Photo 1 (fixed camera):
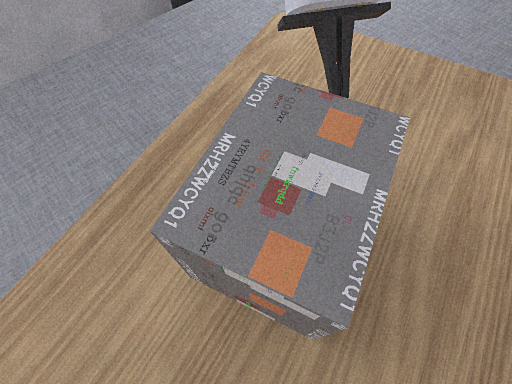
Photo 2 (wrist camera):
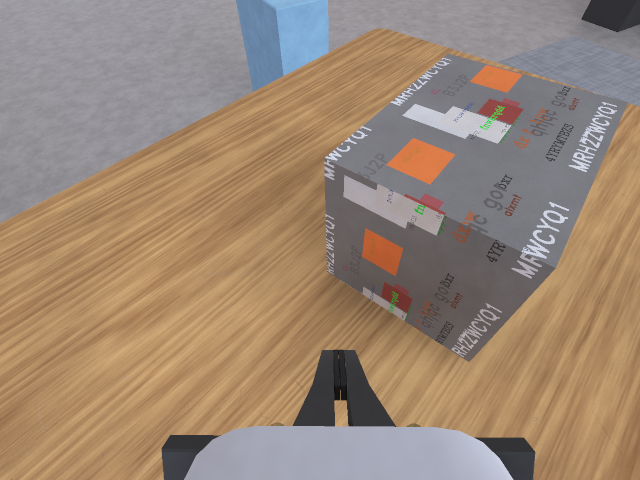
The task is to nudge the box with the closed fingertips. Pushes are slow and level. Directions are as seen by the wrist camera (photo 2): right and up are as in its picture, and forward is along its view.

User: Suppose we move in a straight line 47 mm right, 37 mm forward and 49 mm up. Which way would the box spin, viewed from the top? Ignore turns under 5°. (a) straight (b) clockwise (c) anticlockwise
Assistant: a
